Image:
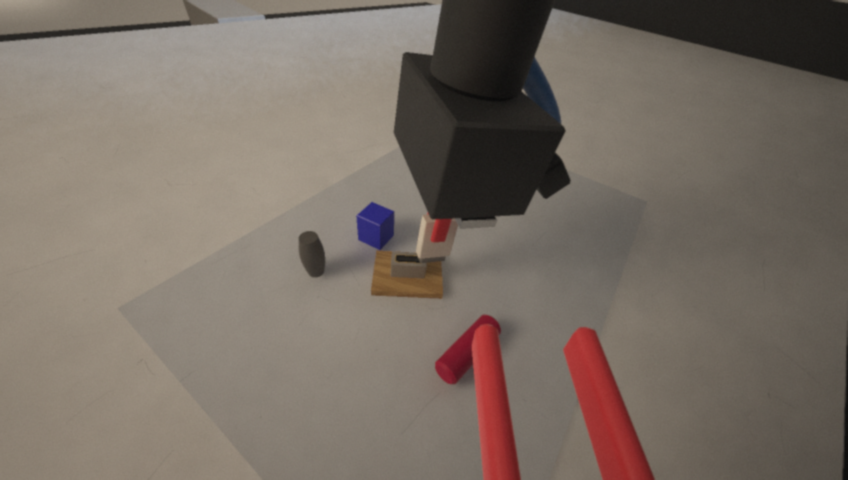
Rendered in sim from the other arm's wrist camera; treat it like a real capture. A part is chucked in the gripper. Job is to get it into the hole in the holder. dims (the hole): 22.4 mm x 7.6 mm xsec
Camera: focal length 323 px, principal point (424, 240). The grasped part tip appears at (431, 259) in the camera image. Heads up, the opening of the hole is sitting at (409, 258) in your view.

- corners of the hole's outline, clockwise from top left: (395, 254), (422, 256), (422, 263), (395, 261)
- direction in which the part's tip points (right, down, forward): [-0.15, 0.76, 0.63]
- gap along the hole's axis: 1 mm
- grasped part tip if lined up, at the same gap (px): (409, 257)
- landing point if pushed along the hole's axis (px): (431, 260)

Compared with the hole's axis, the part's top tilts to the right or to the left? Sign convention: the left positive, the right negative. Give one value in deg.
-3

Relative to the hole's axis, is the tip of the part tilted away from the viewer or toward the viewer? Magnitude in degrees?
toward, 5°

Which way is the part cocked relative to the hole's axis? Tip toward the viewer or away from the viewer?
toward

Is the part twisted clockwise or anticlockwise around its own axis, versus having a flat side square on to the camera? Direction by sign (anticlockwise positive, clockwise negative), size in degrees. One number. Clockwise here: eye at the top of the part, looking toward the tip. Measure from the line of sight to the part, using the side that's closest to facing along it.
+26

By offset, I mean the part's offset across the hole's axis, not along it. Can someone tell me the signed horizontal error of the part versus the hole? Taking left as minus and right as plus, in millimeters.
+19 mm

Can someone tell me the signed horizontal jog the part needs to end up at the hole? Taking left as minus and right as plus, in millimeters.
-19 mm

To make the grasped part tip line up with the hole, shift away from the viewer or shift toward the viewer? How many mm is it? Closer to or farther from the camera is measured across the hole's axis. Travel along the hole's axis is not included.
toward, 2 mm

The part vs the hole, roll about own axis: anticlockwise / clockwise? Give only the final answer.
anticlockwise
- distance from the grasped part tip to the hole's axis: 19 mm
